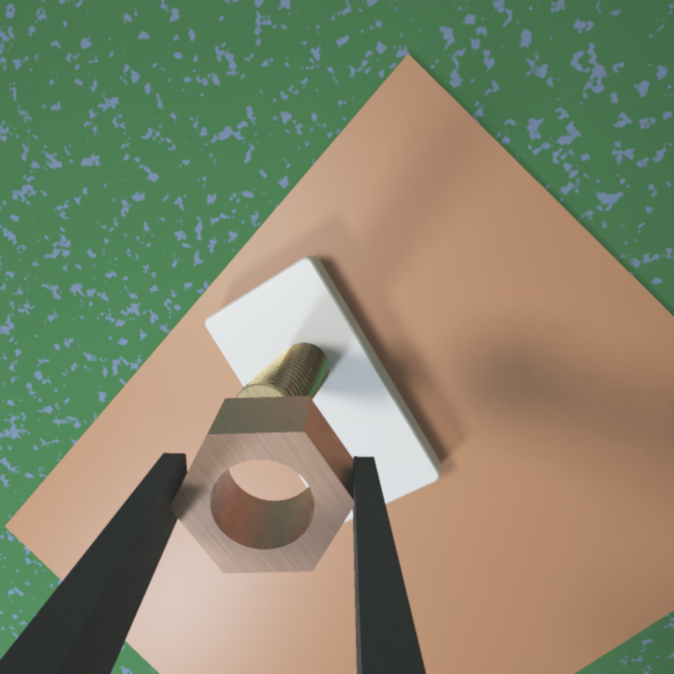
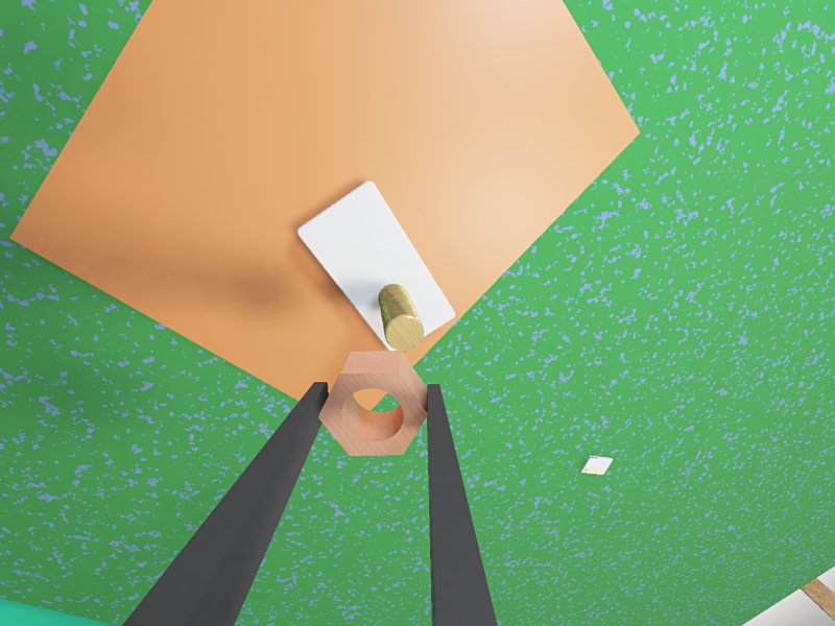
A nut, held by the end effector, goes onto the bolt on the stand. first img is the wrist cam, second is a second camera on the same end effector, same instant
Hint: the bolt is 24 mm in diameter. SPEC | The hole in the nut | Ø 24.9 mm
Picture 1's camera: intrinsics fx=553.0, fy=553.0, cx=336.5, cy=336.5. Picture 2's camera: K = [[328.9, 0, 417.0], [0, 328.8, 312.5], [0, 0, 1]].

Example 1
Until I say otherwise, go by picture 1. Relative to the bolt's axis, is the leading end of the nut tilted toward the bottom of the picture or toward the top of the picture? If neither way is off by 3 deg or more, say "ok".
up
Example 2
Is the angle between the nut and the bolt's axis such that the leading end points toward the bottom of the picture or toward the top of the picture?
up
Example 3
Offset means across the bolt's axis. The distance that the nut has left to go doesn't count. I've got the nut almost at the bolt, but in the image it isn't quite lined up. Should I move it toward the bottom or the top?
bottom
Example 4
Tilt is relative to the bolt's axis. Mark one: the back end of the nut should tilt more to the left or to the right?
left
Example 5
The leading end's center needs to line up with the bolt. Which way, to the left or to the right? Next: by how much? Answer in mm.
left, 18.2 mm
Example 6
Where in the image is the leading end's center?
(272, 461)
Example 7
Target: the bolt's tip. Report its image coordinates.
(261, 414)
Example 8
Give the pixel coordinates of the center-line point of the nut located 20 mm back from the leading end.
(262, 504)
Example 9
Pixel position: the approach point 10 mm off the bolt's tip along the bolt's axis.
(252, 424)
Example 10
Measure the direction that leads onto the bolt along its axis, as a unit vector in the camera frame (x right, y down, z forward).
[0.19, -0.22, 0.96]
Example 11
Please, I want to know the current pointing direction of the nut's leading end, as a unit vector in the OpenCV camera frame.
[0.01, -0.31, 0.95]
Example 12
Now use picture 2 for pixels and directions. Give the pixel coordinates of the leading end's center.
(379, 389)
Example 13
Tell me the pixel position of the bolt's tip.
(404, 334)
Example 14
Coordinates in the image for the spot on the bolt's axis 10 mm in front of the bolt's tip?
(407, 342)
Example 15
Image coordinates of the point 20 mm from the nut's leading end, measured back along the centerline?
(372, 415)
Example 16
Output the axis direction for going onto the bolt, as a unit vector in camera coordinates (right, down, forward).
[-0.17, -0.38, 0.91]
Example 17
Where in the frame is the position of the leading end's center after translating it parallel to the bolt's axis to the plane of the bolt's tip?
(374, 343)
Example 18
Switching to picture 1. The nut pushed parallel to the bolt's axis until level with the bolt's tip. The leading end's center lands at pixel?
(311, 405)
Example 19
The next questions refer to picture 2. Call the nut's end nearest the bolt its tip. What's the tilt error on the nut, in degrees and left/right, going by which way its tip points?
10° right
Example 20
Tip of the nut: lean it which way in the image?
Left
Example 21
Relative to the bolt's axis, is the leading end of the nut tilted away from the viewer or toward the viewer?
away
